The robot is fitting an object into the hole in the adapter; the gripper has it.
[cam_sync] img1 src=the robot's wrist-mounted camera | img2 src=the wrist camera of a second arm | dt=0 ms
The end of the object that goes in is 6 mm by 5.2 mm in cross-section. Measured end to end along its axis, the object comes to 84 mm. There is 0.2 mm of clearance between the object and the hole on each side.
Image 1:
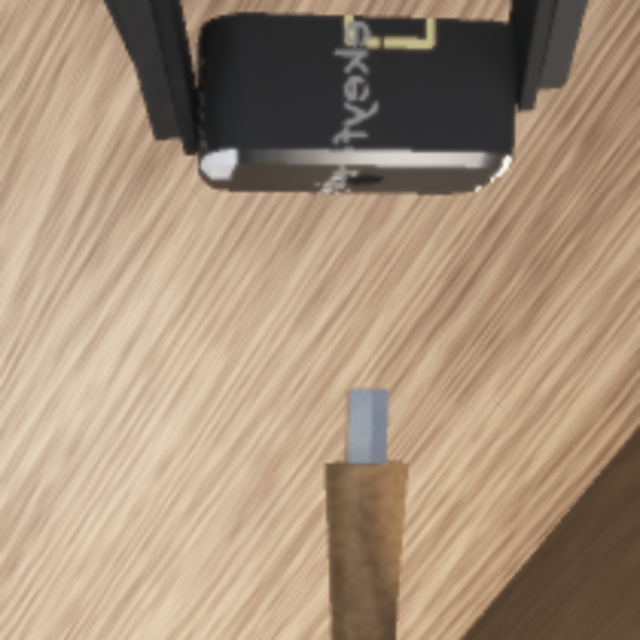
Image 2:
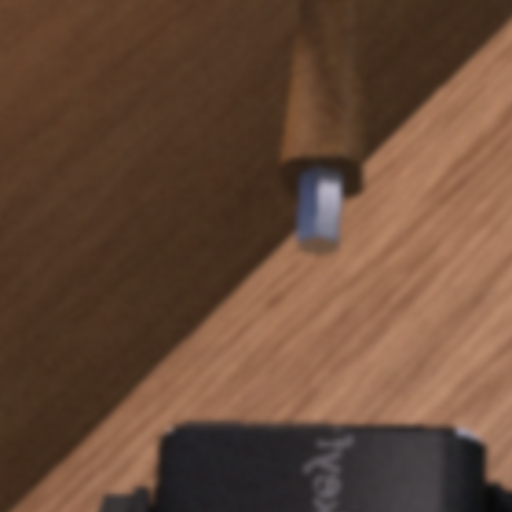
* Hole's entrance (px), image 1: [360, 179]
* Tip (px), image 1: [366, 389]
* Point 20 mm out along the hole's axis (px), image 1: [358, 340]
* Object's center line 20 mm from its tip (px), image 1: [364, 538]
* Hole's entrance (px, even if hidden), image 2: [314, 444]
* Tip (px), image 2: [317, 246]
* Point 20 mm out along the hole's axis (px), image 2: [323, 297]
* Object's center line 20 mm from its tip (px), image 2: [326, 109]
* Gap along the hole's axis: 26.4 mm
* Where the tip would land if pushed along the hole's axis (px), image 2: [305, 440]
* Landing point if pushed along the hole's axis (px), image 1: [370, 177]
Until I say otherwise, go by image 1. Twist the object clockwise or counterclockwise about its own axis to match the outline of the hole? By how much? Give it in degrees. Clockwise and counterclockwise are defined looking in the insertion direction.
Unclear from this view: somewhere between 18° clockwise and 14° counterclockwise. A closer look or another angle would help.
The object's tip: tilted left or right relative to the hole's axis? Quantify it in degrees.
0°
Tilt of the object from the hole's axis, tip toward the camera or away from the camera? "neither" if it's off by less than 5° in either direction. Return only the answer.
neither
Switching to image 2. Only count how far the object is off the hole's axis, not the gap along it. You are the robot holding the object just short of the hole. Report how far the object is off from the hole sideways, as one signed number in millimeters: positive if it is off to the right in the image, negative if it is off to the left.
-1.1 mm
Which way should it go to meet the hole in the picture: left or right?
Right
